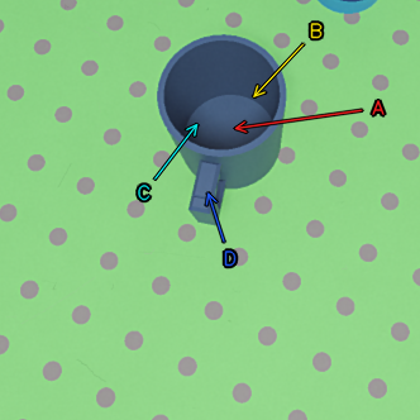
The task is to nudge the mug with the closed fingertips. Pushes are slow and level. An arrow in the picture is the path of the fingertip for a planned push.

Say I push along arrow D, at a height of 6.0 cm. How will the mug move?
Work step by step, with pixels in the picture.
The push goes from (223, 241) to (208, 193).
In the picture, it goes mostly up.
The center of mass is at (225, 132). Projected to the push's height, it's at (221, 117).
The push's line passes left of the center of mass.
Pushing up, left of the center of mass, turns it clockwise.
Answer: It slides, and turns clockwise by about 10° (seen from above).
